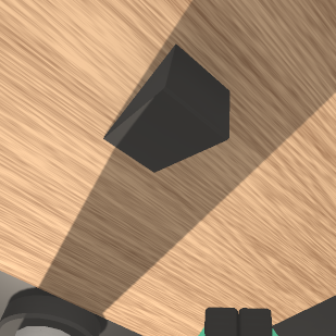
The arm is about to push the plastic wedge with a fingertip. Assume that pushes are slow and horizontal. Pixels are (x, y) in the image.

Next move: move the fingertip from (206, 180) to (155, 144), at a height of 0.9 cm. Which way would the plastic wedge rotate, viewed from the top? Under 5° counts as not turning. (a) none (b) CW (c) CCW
b
